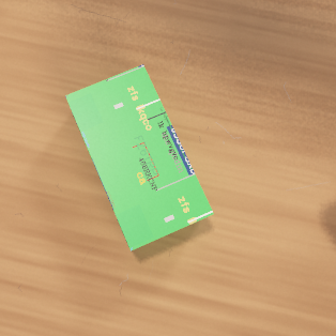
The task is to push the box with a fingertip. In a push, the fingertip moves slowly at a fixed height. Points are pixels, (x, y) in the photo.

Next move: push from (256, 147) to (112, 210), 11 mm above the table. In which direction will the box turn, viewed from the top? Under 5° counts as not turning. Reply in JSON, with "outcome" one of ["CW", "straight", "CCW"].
{"outcome": "CW"}
